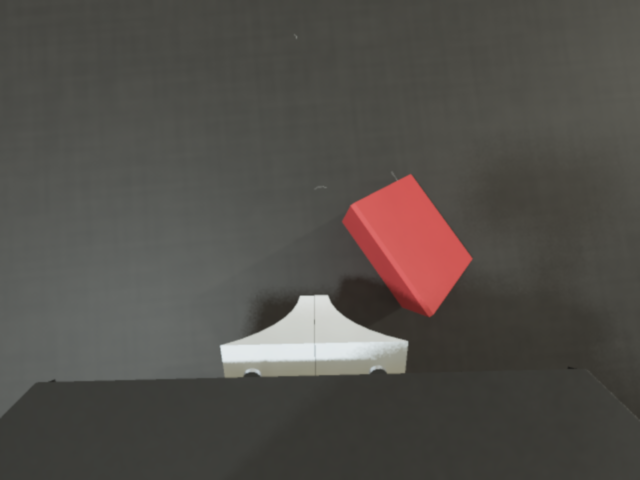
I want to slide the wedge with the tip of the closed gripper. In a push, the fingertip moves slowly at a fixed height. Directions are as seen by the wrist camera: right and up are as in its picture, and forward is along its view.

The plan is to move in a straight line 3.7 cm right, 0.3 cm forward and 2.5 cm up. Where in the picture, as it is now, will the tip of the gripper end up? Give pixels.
(401, 250)

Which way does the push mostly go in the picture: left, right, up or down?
right

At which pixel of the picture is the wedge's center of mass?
(403, 244)

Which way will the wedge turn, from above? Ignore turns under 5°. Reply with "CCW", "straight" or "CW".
straight

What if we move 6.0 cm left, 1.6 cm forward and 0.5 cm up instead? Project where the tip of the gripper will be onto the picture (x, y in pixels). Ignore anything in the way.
(183, 292)

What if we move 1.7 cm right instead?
(354, 310)

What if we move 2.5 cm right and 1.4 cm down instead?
(375, 345)
